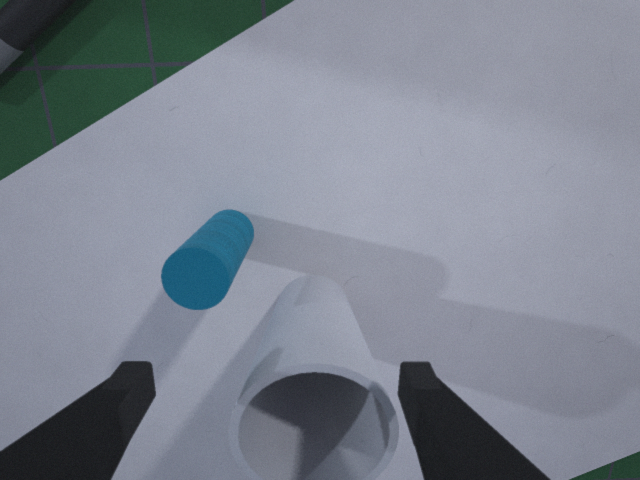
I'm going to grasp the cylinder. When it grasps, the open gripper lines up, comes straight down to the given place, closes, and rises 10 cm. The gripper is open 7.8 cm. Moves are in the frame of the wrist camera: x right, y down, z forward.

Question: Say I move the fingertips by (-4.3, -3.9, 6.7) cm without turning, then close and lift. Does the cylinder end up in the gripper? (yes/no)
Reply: yes
